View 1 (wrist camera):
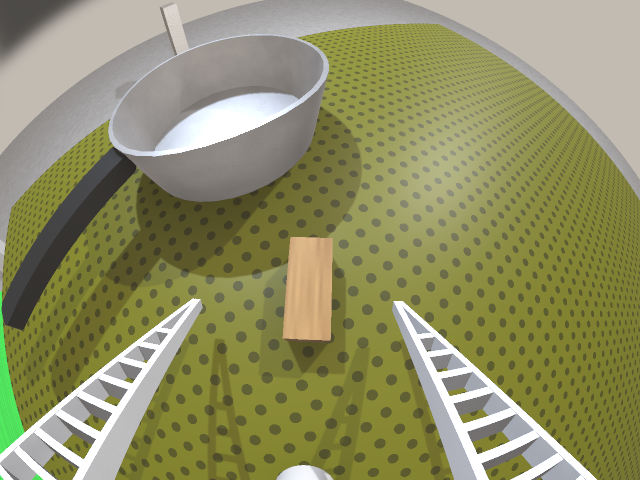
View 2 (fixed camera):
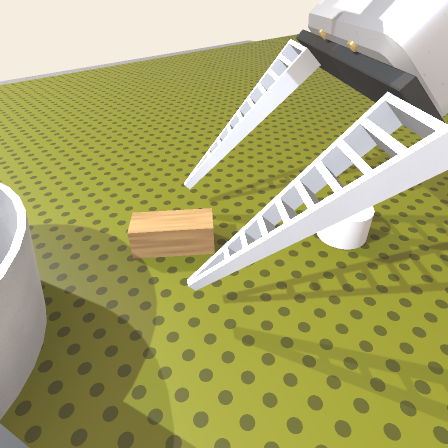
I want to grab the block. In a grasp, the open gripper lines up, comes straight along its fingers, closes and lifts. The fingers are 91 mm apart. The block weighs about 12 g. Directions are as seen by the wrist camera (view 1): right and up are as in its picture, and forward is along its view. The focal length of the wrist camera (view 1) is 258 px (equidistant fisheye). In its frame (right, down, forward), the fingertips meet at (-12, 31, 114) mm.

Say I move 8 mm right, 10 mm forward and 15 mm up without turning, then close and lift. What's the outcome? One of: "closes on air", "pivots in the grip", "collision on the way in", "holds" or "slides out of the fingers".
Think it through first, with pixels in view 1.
Open fingertips: (223, 270) and (403, 270)
Their height above the table: 17 mm
Way in: clear.
The fingers overlap it by 7 mm from their tips.
Width at the pads: 21 mm
Once gripped, the pads press on it head-on.
Weight: about 12 g
Center of mass: (309, 291)
The pads can hold that.
Answer: holds

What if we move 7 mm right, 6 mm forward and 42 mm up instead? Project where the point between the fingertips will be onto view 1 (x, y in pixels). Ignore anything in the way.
(310, 216)

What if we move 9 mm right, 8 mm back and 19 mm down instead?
(313, 352)

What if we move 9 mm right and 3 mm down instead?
(313, 314)
